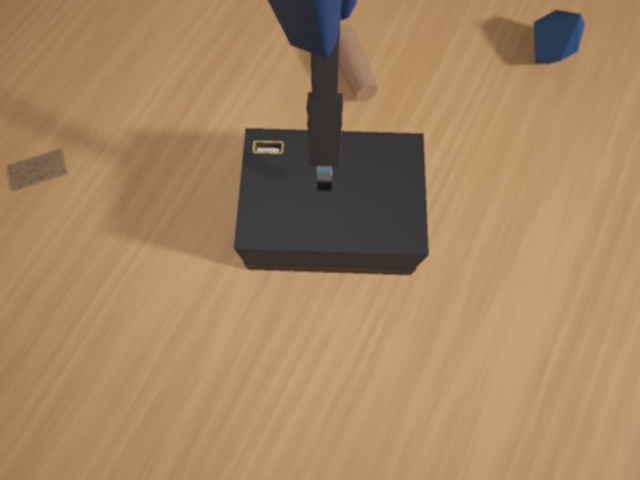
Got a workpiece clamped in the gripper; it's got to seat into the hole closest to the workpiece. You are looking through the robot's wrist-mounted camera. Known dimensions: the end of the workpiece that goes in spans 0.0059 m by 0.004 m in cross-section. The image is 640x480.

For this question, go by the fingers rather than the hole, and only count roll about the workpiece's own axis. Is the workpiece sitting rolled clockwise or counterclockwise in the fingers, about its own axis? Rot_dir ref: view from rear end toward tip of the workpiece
Counterclockwise

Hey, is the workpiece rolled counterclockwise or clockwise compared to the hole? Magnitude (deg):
Clockwise, 2°

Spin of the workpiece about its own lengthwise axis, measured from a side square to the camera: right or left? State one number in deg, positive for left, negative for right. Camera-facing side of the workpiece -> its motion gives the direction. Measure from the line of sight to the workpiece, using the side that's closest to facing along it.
3

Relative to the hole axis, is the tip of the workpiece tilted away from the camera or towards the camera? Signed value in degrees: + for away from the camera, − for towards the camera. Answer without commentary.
-16

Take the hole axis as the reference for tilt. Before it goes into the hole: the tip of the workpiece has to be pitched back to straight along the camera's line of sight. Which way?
Away from the lens

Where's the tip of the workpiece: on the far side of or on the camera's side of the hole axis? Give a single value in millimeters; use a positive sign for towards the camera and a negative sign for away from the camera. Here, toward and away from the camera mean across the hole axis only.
0.0
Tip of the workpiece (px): (324, 176)
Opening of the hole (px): (324, 186)
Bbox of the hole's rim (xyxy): [316, 181, 332, 192]
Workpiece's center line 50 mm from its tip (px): (324, 70)
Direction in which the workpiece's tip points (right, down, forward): [0.01, 0.54, 0.84]
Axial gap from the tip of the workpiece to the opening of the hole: 10.2 mm
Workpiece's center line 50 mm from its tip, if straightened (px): (326, 104)
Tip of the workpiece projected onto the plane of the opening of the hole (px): (324, 186)
